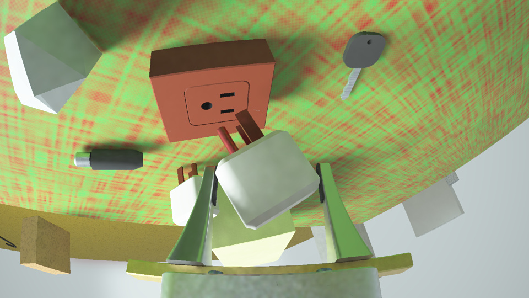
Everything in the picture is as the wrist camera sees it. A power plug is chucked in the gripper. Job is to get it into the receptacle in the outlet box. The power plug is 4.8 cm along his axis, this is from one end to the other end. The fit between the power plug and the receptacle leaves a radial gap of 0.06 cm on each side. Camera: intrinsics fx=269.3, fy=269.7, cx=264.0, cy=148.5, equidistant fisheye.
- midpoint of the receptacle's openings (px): [217, 104]
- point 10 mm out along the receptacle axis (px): [220, 119]
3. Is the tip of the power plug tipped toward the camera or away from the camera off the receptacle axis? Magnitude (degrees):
toward, 11 degrees
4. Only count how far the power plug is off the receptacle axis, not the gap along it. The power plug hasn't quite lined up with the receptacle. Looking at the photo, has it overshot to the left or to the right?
It has overshot to the right.
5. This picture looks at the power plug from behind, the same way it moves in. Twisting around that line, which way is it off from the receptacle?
Counterclockwise.
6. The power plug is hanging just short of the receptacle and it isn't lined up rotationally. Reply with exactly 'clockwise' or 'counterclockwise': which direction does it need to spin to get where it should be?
clockwise
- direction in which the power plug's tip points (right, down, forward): [-0.53, -0.80, 0.29]
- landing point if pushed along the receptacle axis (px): [225, 98]
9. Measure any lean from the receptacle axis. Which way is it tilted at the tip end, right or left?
left
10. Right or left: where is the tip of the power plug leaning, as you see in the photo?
left
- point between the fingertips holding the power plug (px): [267, 167]
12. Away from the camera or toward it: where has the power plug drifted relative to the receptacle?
Toward it
